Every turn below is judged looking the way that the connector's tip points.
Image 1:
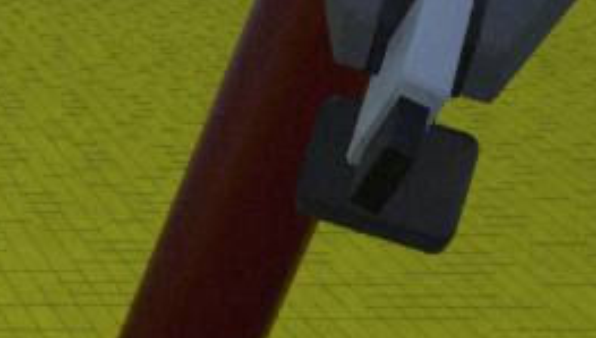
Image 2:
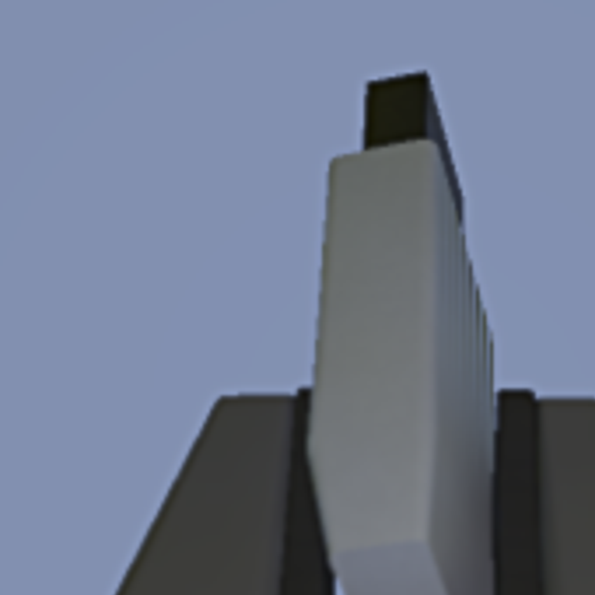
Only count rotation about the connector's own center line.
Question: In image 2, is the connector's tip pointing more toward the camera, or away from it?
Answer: away
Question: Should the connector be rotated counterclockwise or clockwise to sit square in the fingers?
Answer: clockwise
